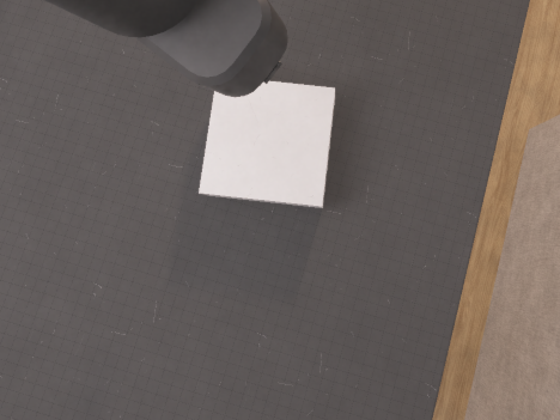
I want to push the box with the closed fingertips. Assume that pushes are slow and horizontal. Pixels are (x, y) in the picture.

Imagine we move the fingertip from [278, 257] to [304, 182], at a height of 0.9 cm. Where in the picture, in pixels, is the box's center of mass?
[270, 143]

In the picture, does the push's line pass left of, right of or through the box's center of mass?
Right of it

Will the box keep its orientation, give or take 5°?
No
